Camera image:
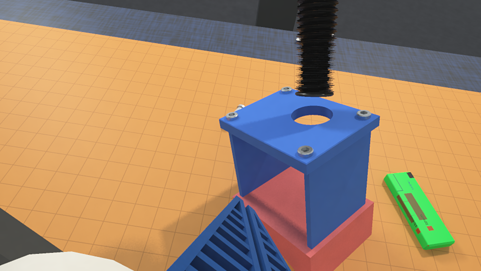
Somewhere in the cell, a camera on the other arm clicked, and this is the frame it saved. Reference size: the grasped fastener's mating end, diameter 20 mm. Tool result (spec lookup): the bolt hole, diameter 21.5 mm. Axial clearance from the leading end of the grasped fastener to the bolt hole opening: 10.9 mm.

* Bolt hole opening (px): [311, 114]
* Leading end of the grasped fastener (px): [314, 95]
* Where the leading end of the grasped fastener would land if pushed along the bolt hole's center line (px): [314, 114]
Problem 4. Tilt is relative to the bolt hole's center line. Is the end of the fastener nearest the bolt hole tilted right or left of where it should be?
left
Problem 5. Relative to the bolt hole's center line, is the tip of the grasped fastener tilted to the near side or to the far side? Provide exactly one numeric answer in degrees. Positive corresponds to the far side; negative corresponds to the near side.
-19
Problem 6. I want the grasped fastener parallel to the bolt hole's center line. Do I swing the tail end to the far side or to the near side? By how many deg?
Near side, 19°
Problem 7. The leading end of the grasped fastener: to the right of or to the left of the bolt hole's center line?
Right
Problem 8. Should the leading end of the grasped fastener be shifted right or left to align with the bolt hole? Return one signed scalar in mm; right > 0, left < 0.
-1.4
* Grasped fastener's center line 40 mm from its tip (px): [317, 11]
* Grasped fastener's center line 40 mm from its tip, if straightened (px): [312, 12]
